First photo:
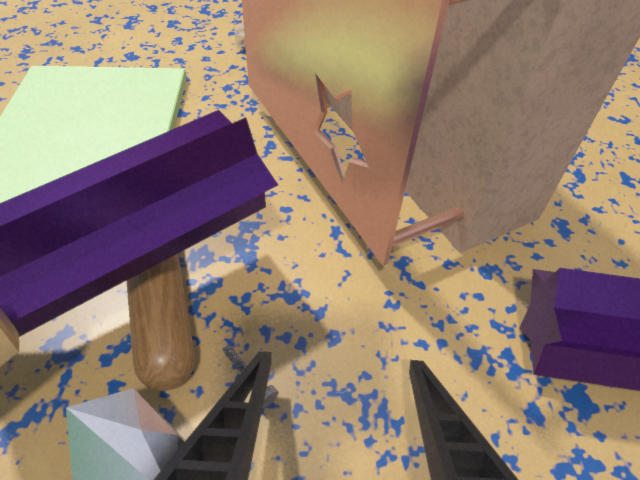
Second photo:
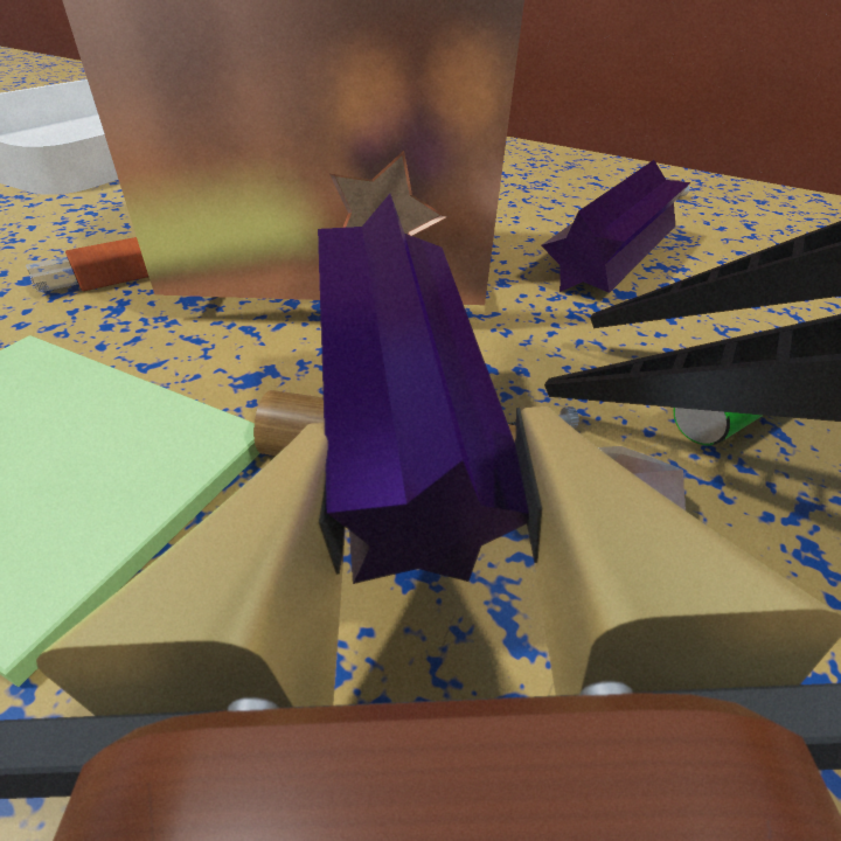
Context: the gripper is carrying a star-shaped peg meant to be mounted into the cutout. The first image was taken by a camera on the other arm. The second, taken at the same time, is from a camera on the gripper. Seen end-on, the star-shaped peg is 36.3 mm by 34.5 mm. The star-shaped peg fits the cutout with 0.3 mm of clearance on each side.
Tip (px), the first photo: (247, 157)
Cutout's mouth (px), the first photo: (336, 130)
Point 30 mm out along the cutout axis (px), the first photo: (258, 154)
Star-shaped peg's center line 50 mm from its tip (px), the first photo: (102, 226)
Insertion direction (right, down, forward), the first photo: [0.89, -0.34, 0.32]
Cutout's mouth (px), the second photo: (383, 214)
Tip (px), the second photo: (378, 257)
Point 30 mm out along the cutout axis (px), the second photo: (378, 251)
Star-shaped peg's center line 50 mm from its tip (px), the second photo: (398, 362)
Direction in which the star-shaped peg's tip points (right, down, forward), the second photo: [-0.15, -0.69, 0.70]
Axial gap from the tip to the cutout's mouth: 34 mm
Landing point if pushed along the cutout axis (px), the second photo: (383, 214)
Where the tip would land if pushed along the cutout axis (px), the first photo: (336, 130)
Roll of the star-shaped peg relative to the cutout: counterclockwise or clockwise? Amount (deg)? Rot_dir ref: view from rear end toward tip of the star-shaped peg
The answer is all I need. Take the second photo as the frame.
Counterclockwise, 7°
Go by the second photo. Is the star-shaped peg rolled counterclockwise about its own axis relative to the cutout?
Yes
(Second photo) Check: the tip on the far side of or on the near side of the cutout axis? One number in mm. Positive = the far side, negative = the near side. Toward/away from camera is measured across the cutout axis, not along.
0
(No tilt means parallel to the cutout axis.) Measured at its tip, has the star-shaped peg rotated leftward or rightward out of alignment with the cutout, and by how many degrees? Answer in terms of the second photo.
Leftward, 9°
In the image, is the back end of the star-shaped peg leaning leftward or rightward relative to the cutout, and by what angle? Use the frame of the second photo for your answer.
Rightward, 9°
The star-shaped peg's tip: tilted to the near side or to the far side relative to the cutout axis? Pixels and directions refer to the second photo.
Near side
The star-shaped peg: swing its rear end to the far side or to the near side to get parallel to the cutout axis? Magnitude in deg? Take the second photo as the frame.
Near side, 2°
